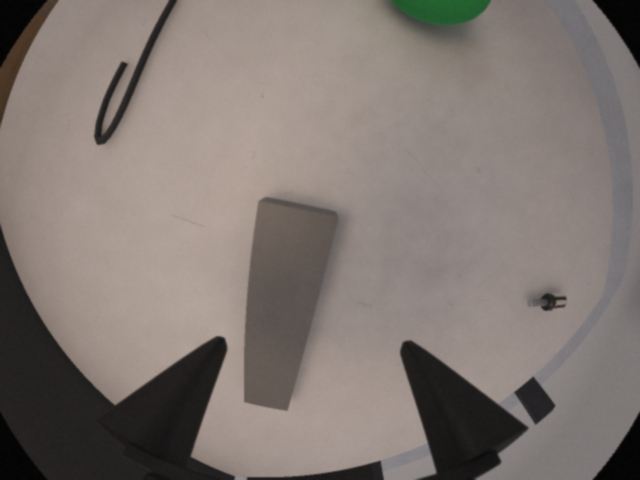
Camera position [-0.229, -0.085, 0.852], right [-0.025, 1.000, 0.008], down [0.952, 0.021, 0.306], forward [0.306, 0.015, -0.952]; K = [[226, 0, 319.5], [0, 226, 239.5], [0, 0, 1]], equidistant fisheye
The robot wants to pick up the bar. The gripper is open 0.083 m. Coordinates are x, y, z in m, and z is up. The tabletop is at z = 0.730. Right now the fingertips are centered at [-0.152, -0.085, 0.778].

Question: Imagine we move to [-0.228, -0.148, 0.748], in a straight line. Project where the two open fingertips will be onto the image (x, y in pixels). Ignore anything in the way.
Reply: [138, 181] and [272, 171]

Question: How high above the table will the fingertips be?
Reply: 0.018 m

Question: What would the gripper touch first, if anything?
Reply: Nothing

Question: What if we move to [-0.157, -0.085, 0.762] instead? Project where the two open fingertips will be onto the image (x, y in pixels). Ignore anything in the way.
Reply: [234, 315] and [394, 319]

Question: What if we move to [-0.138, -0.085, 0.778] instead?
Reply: [232, 362] and [394, 366]
